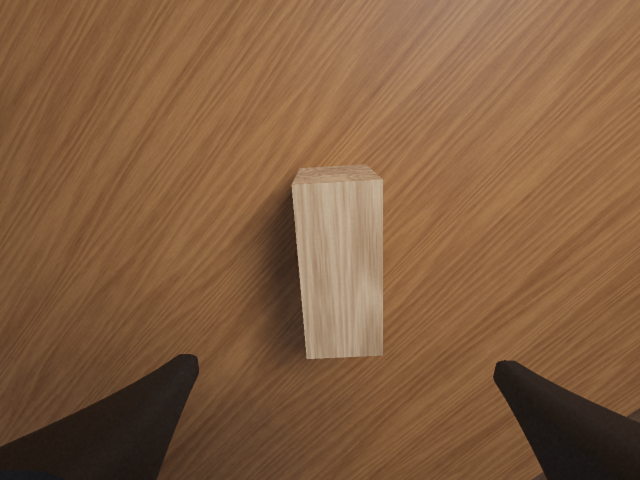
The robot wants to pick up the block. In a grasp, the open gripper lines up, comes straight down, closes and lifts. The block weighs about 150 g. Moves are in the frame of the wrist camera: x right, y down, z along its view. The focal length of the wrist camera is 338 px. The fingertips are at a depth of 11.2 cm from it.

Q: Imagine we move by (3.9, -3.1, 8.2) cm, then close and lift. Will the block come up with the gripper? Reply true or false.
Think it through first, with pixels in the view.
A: Open fingertips: (317, 258) and (488, 262)
Their height above the table: 3.7 cm
Way in: a finger hits the block at (307, 273).
Answer: false

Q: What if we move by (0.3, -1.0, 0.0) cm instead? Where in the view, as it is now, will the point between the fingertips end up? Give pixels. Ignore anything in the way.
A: (354, 337)

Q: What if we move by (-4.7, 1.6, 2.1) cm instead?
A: (223, 387)
